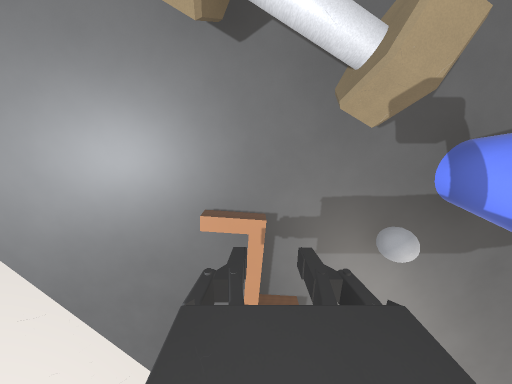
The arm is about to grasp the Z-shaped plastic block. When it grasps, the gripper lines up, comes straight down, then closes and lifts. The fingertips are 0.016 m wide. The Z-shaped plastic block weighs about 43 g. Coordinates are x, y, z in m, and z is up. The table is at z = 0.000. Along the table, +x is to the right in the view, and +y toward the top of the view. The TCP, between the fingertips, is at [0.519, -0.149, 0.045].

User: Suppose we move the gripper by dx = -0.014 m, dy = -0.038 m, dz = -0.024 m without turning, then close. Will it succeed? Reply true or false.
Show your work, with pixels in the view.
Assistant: Open fingertips: [233, 275] and [274, 276]
Their height above the table: 0.021 m
Way in: clear.
Between the pads: nothing. They close 0.005 m short of it.
Answer: false
